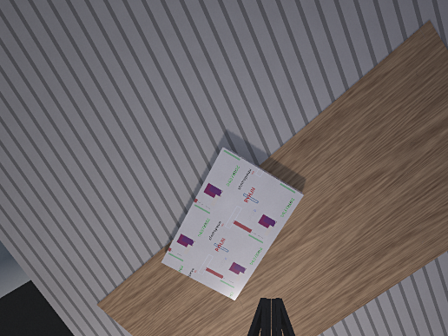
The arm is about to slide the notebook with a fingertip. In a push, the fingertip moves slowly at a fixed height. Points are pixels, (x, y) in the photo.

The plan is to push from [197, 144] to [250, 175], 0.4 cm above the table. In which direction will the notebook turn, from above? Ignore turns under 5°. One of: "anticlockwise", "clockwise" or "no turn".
clockwise
